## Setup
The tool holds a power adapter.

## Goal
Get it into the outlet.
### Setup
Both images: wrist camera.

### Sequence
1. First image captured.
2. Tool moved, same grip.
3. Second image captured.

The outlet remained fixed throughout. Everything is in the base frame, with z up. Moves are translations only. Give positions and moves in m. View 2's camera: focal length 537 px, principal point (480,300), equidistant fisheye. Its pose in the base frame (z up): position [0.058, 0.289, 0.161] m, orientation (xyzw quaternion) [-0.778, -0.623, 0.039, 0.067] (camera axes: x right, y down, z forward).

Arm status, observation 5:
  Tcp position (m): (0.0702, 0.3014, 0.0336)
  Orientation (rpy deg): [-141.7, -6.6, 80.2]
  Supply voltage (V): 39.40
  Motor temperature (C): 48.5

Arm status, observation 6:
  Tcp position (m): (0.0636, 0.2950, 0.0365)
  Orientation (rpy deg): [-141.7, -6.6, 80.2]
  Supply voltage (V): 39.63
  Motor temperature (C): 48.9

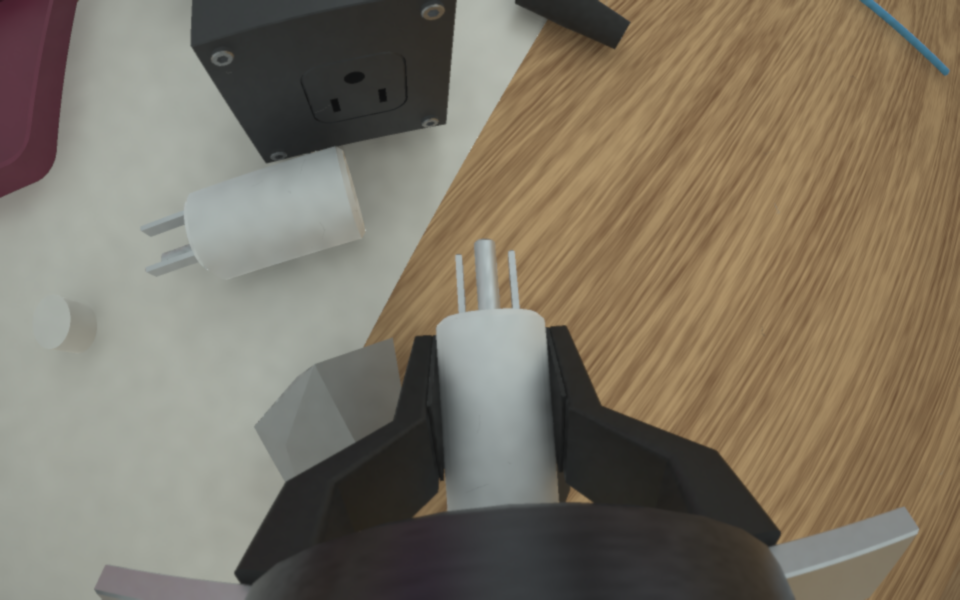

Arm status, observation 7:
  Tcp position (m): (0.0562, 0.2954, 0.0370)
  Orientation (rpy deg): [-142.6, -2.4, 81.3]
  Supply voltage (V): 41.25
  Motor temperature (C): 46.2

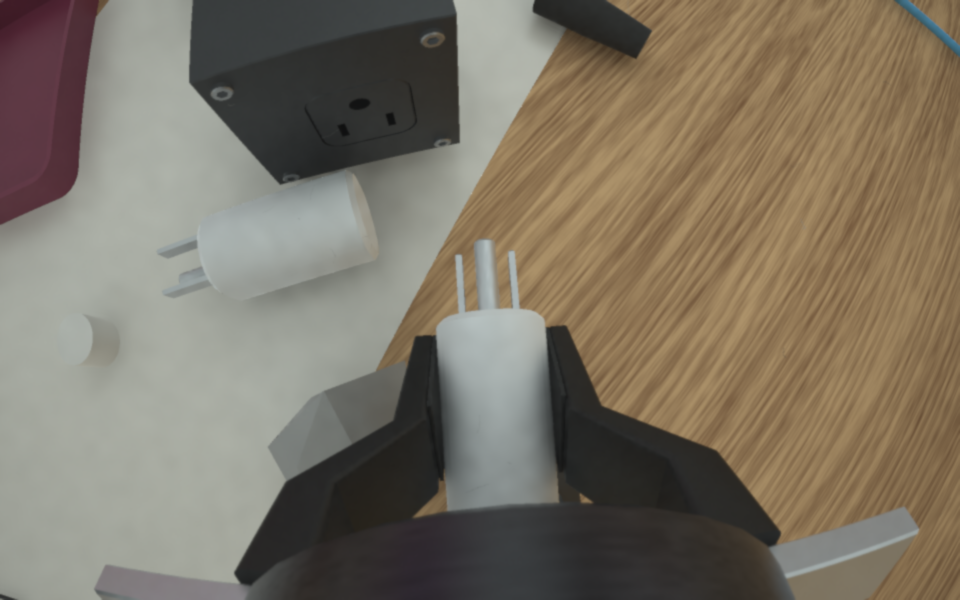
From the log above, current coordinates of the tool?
(0.0562, 0.2954, 0.0370)
